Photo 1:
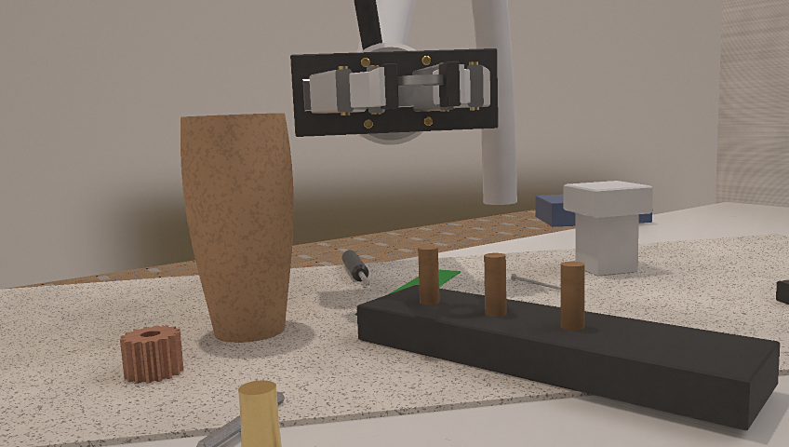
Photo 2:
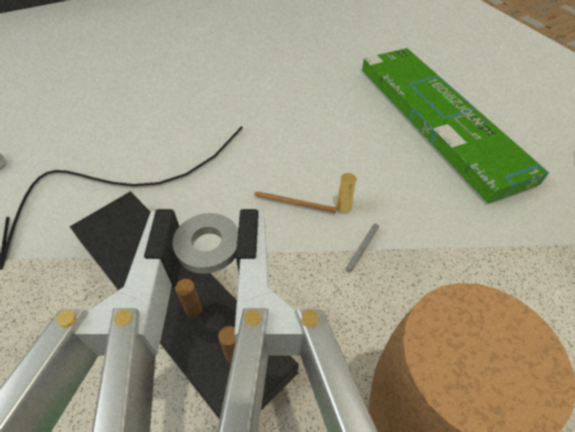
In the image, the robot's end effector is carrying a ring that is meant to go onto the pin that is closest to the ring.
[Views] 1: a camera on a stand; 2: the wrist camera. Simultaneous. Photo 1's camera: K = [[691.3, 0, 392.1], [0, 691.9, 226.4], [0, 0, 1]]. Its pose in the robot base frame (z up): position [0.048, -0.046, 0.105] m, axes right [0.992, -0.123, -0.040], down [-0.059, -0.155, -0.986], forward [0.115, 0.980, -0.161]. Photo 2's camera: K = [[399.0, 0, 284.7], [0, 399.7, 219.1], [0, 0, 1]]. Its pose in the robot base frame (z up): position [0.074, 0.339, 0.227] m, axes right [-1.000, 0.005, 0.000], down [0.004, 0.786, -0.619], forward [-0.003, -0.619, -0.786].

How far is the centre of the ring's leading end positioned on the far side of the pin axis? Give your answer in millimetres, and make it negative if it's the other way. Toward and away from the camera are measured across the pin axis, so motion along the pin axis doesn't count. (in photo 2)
0.3

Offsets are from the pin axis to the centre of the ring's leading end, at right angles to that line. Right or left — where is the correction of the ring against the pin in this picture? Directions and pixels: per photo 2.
Left

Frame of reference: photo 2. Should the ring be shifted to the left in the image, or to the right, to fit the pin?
It should be shifted to the left.
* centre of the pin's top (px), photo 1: (427, 247)
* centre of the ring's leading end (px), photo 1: (419, 85)
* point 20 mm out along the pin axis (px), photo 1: (426, 204)
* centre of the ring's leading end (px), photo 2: (208, 245)
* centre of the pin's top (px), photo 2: (228, 335)
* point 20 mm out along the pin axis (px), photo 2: (223, 317)
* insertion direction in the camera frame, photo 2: [0.00, 0.62, 0.79]
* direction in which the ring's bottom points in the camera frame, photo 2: [0.00, 0.62, 0.79]
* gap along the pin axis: 73.8 mm
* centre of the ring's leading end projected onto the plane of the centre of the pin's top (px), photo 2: (231, 333)
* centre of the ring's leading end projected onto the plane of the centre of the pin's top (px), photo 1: (425, 248)

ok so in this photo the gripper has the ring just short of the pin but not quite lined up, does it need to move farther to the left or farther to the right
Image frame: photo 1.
farther to the right
